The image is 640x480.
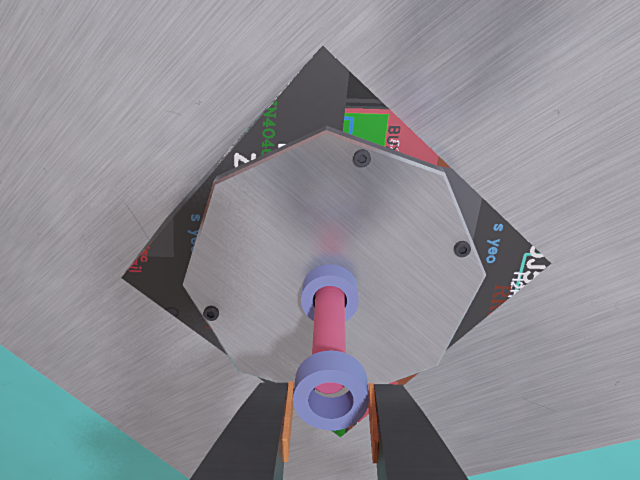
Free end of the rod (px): (328, 381)
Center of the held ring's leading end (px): (331, 380)
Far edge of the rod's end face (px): (328, 393)
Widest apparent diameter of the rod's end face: 30 px
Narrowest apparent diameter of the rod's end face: 24 px
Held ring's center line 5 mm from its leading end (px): (331, 392)
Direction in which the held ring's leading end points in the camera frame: [0.03, -0.41, 0.91]
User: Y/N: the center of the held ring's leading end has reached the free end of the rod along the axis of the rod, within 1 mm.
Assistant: Yes
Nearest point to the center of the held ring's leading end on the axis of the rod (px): (328, 381)
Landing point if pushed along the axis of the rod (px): (331, 379)
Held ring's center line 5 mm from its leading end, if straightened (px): (331, 392)
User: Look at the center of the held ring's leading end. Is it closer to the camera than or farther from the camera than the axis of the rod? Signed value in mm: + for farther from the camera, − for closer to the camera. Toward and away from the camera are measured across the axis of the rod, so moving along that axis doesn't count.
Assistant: -1
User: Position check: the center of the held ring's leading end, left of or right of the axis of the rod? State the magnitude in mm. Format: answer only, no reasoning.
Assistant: Right, 1 mm
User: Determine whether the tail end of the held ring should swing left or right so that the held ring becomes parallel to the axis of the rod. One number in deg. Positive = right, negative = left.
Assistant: 0
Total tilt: 0°
